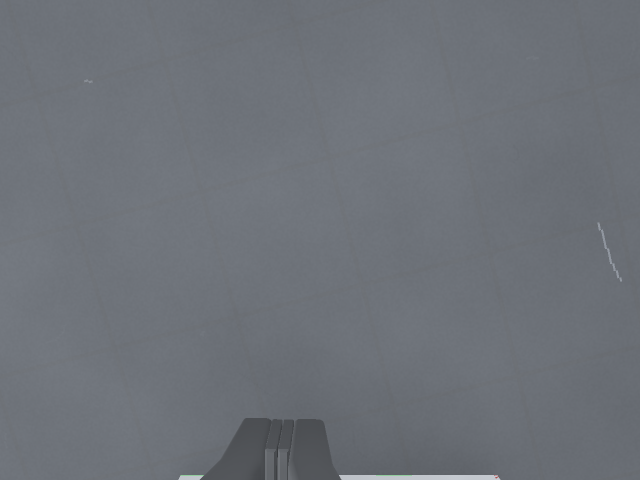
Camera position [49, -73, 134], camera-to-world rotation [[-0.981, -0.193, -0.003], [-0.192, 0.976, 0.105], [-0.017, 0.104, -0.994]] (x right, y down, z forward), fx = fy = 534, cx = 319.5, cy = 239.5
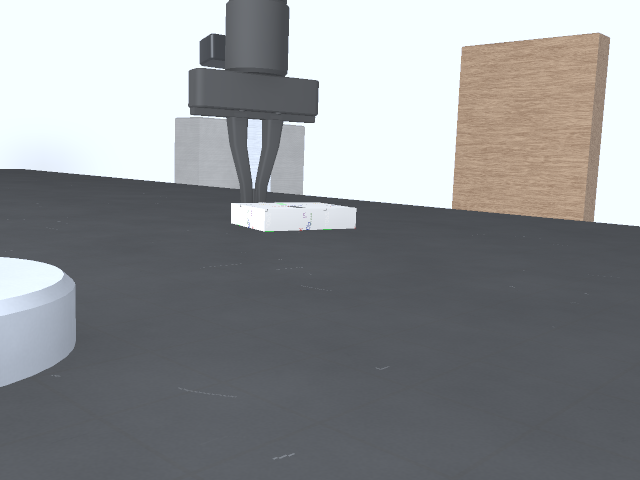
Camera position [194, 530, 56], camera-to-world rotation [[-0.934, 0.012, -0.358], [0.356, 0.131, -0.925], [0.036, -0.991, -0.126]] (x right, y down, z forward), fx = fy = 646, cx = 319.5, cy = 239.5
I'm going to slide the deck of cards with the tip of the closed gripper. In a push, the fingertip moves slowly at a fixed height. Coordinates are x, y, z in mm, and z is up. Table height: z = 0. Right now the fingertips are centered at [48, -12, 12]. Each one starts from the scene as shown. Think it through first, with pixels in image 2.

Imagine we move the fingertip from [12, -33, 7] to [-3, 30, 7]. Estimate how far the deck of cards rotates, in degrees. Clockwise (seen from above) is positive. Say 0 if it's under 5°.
Center of mass: [293, 215]
Path: [285, 210] to [325, 217]
Looking along the push, its line passes 28 mm left of the center of mass.
Pushing on the left turns it clockwise.
Answer: 34

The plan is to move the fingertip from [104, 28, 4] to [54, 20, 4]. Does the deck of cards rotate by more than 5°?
Center of mass: [293, 215]
Path: [197, 220] to [255, 219]
Looking along the push, its line passes 16 mm left of the center of mass.
Pushing on the left turns it clockwise.
Answer: Yes.

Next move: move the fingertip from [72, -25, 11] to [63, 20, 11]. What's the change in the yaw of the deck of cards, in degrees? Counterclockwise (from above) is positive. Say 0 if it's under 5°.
Center of mass: [293, 215]
Path: [222, 206] to [245, 211]
Looking along the push, its line passes 34 mm right of the center of mass.
Pushing on the right turns it counterclockwise.
Answer: 13

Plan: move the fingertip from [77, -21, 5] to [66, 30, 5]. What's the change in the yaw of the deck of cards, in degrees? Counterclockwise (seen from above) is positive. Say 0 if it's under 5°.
Center of mass: [293, 215]
Path: [218, 213] to [244, 219]
Looking along the push, its line passes 39 mm right of the center of mass.
Pushing on the right turns it counterclockwise.
Answer: 22
